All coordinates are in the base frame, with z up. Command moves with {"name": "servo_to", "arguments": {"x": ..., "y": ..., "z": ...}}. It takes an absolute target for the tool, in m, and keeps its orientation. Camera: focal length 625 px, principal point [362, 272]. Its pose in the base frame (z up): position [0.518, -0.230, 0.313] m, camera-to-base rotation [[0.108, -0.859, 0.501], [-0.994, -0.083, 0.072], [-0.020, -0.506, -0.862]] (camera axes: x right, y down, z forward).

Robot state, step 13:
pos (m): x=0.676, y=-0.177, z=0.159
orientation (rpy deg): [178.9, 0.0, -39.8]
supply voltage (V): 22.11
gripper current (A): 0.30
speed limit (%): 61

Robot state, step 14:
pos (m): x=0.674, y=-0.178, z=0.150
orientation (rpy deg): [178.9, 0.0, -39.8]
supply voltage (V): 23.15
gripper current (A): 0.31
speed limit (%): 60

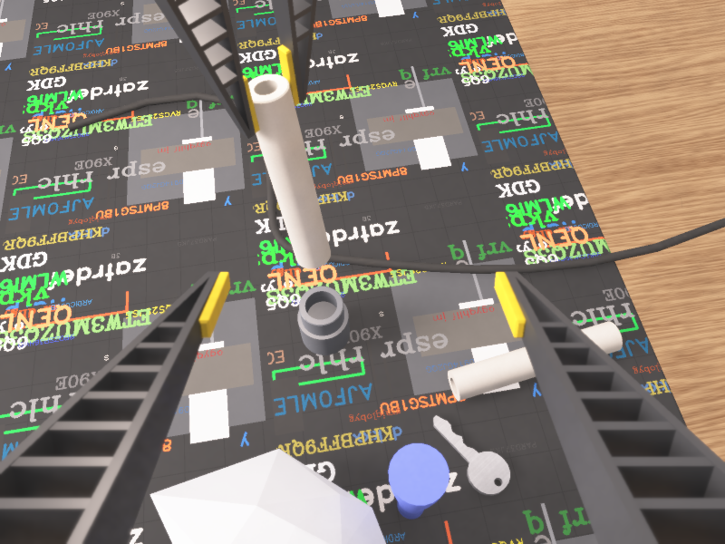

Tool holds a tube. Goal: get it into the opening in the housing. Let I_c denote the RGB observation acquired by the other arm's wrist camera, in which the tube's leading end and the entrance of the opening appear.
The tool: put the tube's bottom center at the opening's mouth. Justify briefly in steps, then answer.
Now at x=0.674, y=-0.178, z=0.150
Move by x=-0.005, y=-0.001, z=-0.039
x: 0.674 - 0.005 = 0.669
y: -0.178 - 0.001 = -0.179
z: 0.150 - 0.039 = 0.111
Answer: {"name": "servo_to", "arguments": {"x": 0.669, "y": -0.179, "z": 0.111}}
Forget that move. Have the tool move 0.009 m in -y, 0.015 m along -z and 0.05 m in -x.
{"name": "servo_to", "arguments": {"x": 0.624, "y": -0.187, "z": 0.135}}
